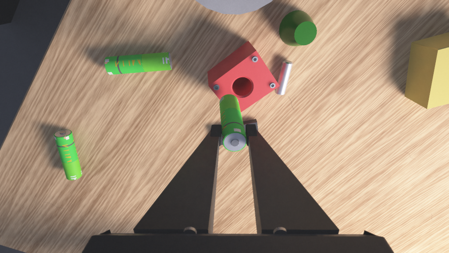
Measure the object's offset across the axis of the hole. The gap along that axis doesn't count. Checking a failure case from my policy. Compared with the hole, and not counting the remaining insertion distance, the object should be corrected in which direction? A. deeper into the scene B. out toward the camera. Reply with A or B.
B
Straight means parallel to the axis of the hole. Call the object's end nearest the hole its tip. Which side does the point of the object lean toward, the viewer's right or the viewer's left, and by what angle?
The viewer's right, 2°
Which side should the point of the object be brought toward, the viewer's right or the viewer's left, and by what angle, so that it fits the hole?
The viewer's left, 2°
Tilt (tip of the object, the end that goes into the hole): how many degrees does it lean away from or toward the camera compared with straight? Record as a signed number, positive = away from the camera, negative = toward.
-2°
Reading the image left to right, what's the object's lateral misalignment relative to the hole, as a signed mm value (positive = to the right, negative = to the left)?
-16.9 mm
